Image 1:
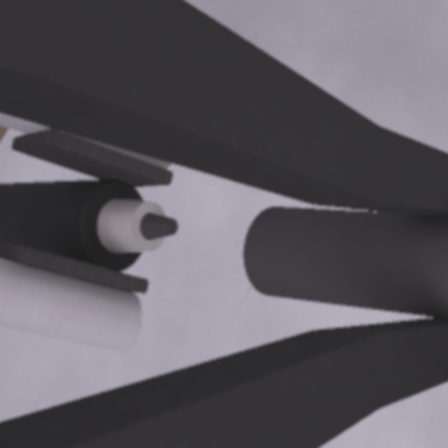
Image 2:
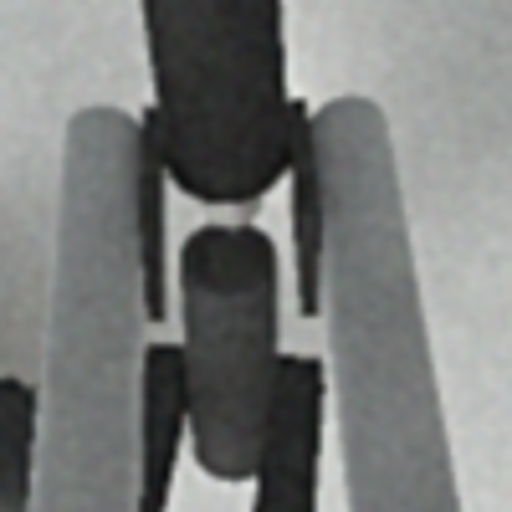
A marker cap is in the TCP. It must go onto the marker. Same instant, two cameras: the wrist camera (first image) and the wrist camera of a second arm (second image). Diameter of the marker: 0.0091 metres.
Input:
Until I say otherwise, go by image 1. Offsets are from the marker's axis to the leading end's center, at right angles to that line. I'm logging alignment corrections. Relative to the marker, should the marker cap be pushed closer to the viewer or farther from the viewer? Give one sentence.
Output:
It should be pushed closer to the viewer.
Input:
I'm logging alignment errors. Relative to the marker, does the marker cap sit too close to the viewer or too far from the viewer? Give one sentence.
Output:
It sits too far from the viewer.
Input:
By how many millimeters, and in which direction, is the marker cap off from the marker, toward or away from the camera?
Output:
7.1 mm away from the camera
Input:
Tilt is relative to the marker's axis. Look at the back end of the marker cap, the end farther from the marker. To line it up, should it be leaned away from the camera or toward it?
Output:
Away
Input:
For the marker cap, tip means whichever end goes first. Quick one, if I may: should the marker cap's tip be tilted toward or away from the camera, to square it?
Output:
Toward
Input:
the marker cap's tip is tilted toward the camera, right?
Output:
no
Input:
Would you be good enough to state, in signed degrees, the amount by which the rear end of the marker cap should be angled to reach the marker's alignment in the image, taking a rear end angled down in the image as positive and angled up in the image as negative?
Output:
-2.3°
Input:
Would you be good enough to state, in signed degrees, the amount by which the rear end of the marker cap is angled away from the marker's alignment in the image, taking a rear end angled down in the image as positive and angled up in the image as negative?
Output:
+2.3°
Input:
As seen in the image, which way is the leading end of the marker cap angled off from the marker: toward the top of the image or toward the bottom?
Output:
top
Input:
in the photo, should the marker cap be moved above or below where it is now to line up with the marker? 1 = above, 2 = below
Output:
1
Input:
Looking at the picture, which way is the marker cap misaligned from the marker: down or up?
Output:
Down
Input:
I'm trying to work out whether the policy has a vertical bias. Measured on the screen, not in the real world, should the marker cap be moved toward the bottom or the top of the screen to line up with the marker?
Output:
Top
